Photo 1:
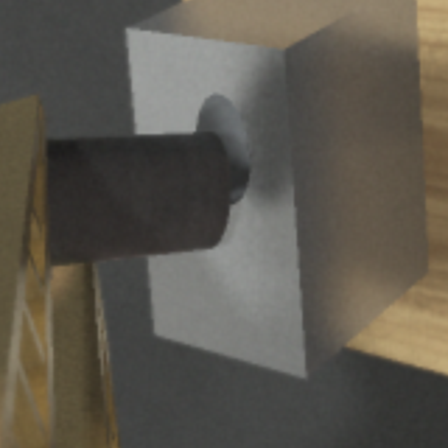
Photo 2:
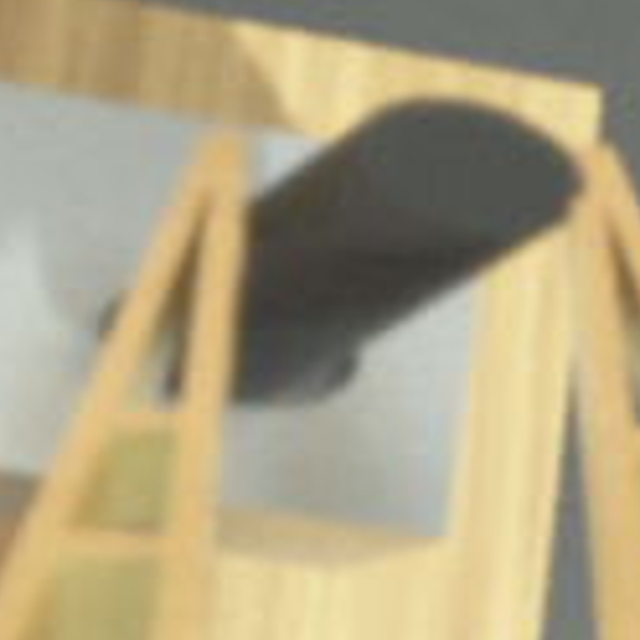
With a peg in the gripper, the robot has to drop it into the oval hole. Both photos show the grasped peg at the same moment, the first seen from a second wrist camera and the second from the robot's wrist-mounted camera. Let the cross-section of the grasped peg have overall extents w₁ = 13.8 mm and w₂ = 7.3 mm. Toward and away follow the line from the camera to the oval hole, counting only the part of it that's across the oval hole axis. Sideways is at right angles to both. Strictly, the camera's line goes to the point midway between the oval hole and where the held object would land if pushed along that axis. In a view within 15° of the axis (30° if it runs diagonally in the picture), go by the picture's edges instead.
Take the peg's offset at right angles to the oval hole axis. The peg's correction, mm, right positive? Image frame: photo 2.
3.2 mm
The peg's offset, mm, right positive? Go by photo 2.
-3.2 mm
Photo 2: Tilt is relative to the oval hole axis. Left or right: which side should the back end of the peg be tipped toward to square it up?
Left
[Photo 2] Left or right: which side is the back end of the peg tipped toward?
Right
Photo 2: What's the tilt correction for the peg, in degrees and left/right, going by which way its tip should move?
17° right
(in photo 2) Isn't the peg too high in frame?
No
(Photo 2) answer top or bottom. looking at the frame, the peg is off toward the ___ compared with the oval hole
bottom
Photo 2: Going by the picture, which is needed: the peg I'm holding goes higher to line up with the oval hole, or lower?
higher
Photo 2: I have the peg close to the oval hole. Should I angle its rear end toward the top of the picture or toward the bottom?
Bottom
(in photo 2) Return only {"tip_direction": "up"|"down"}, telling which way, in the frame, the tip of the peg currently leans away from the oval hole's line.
{"tip_direction": "down"}
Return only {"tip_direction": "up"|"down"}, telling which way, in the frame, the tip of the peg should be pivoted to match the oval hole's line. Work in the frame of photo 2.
{"tip_direction": "up"}
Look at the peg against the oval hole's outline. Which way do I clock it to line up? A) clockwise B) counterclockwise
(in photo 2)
A
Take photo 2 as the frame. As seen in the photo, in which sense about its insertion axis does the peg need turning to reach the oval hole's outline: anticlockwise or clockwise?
clockwise
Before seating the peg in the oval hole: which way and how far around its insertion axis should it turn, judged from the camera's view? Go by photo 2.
clockwise 5°
